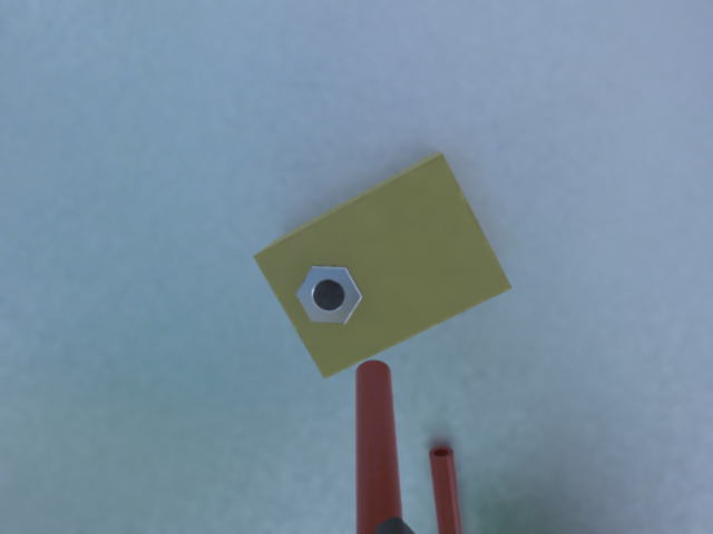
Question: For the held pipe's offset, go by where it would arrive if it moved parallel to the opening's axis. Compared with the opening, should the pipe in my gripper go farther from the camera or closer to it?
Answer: It should go closer to the camera.
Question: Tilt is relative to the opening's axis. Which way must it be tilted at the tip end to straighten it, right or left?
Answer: right
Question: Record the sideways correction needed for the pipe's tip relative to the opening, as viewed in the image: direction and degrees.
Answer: Right, 11°
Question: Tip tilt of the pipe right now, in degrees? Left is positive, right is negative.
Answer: +11°
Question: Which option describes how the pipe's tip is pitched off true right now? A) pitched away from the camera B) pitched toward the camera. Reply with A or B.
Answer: B
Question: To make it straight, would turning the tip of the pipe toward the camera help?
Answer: No
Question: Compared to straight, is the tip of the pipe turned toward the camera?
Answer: Yes
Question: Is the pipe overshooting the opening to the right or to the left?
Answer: right
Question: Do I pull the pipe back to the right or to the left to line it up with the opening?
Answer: left
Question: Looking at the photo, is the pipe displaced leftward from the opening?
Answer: No
